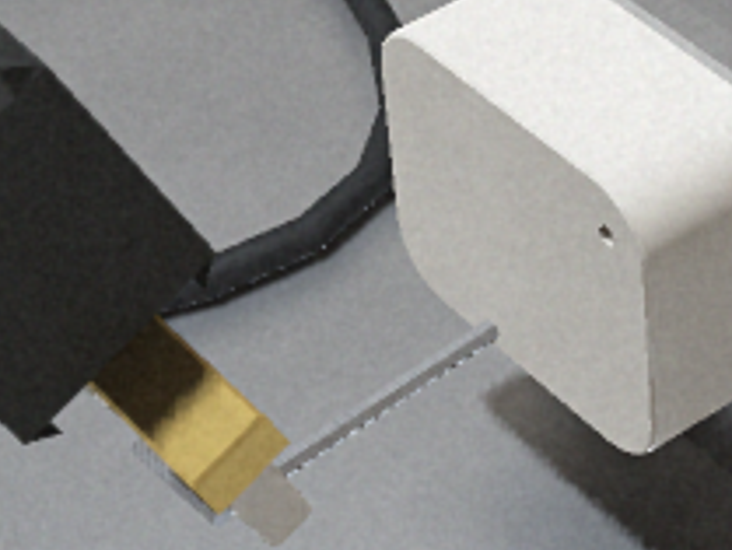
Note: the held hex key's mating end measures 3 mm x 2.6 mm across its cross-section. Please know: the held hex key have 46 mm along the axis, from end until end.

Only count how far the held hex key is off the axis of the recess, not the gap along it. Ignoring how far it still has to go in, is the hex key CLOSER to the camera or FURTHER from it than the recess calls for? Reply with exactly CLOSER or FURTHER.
CLOSER

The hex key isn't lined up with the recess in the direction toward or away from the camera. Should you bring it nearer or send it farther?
Farther

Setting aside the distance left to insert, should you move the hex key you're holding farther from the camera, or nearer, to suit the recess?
Farther

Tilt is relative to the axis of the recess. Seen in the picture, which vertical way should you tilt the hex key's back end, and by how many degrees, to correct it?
Up, 3°

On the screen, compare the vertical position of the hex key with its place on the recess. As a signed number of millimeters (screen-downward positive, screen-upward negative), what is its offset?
+3.3 mm
